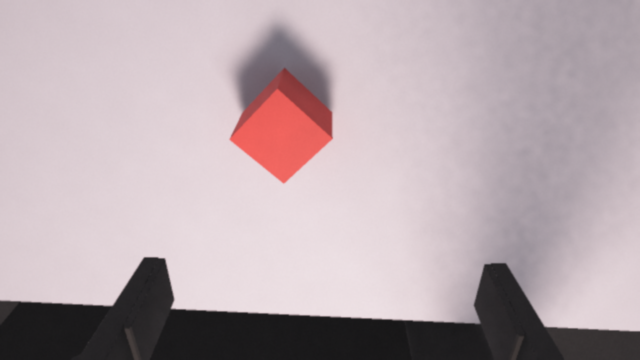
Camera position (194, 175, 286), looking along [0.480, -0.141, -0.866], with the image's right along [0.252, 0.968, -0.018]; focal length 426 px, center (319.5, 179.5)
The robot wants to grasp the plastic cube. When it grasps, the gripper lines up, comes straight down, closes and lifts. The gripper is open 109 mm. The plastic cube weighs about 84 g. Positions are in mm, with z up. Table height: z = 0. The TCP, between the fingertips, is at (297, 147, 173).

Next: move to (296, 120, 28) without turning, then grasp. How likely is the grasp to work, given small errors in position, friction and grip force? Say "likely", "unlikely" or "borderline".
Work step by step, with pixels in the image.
Open fingertips: (202, 129) and (368, 132)
Their height above the table: 28 mm
Way in: clear.
The fingers overlap it by 17 mm from their tips.
Width at the pads: 63 mm
Once gripped, the pads press on it head-on.
Weight: about 84 g
Center of mass: (284, 125), 2 mm horizontally from the middle of where it's gripped
The pads can hold that.
Answer: likely

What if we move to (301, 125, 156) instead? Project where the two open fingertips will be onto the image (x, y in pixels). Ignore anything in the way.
(136, 265) and (408, 270)
